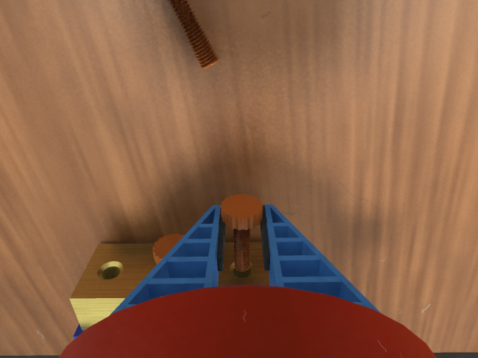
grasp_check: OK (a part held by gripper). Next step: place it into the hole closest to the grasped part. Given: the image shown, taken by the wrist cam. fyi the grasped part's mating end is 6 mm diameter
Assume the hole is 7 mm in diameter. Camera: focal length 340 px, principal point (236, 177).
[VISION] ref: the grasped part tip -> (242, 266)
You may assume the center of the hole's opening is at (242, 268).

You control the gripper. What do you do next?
It's lined up and straight, so push it straight in.
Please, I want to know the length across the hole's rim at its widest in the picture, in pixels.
18 px
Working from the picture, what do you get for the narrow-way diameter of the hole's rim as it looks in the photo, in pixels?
13 px
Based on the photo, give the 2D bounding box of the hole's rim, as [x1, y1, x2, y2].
[233, 262, 251, 275]
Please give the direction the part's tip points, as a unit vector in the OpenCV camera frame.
[0.01, 0.86, 0.51]
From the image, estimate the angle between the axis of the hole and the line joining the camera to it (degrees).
44°
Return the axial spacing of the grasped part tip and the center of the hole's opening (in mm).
1.8 mm
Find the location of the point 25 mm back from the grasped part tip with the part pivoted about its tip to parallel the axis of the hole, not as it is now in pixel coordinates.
(241, 213)
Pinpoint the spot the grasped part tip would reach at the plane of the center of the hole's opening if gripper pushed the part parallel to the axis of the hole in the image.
(242, 269)
